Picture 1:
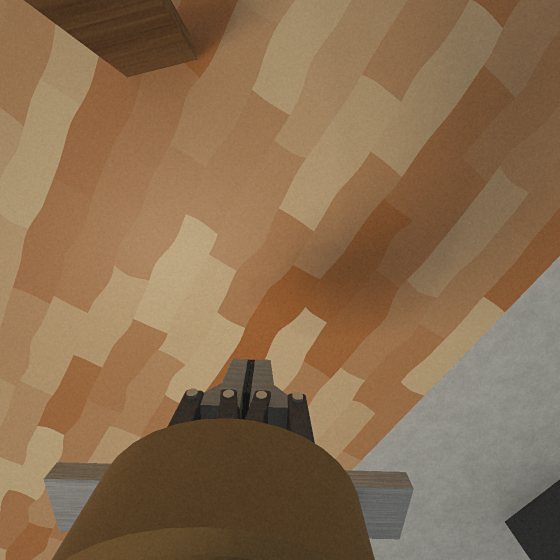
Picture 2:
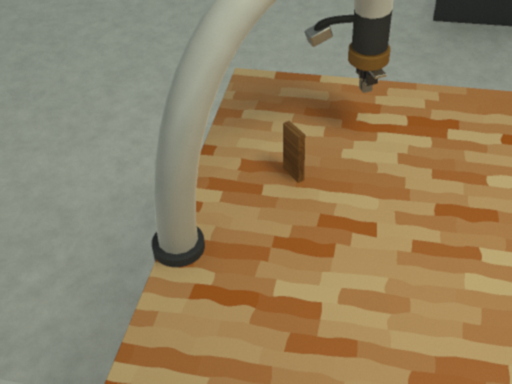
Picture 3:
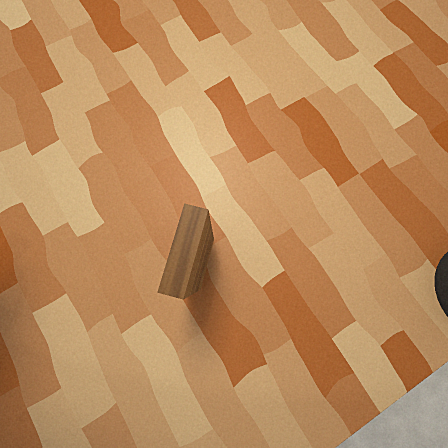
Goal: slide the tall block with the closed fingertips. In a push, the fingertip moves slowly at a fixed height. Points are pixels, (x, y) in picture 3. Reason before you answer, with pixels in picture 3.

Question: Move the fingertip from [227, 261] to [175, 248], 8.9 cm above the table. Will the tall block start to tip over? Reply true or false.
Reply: Center of mass: [194, 257]
The push is 8.9 cm up, and the edge of the base is 0.7 cm past the center of mass.
Tipping takes table friction over about 0.1, and most tables have more.
Answer: true
